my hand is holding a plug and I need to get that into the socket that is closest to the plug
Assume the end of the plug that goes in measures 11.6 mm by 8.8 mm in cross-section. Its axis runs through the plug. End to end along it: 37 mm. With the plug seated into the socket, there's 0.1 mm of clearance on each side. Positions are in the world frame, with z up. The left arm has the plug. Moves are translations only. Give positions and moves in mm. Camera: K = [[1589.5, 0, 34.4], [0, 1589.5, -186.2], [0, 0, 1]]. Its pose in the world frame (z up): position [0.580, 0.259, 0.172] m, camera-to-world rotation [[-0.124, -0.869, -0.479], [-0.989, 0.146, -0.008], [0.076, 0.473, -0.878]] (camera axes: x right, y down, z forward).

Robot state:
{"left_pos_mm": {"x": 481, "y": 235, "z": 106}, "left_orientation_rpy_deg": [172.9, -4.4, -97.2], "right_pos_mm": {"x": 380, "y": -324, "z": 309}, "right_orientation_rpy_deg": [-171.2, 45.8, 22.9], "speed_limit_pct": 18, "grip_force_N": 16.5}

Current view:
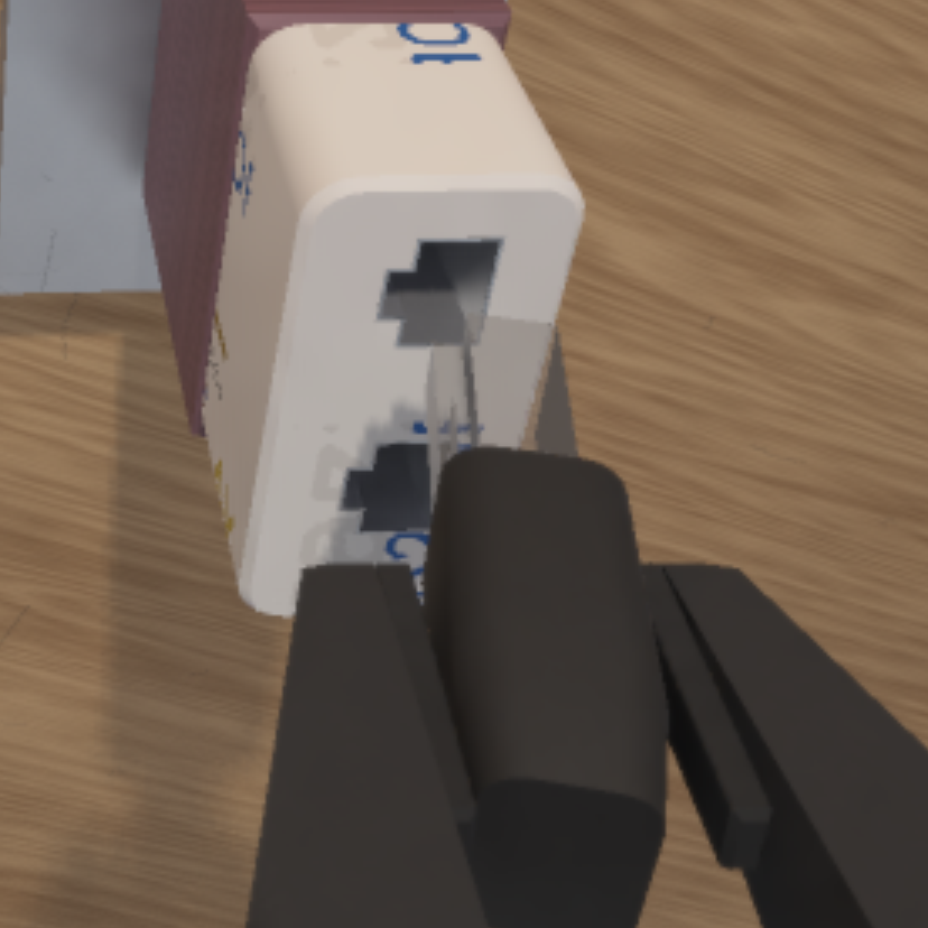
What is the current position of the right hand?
{"x": 380, "y": -324, "z": 309}
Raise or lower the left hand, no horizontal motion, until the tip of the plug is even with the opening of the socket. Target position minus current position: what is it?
{"x": 0, "y": 0, "z": -12}
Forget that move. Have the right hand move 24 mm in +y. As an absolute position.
{"x": 380, "y": -300, "z": 309}
